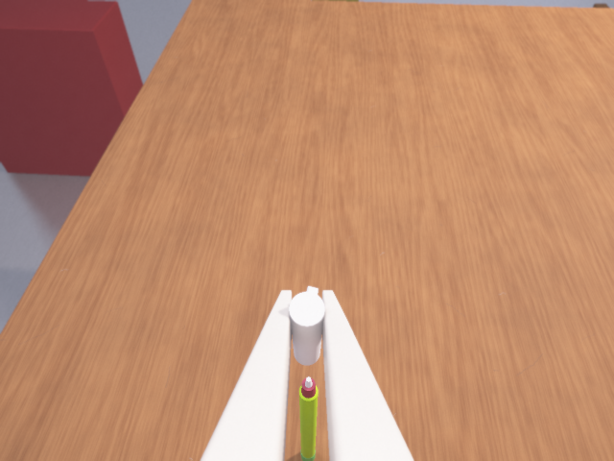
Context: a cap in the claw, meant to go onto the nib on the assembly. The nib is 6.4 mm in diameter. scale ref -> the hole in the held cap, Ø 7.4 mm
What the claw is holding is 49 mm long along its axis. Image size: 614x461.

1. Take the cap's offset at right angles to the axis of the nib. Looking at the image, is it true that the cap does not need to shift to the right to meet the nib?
No

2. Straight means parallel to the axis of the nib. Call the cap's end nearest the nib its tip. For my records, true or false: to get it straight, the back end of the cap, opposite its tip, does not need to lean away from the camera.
False

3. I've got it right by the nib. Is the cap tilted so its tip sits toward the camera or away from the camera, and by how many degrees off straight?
Tip away from the camera, 12°

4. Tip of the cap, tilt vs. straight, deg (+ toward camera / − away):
-12°

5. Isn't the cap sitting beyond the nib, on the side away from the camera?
Yes
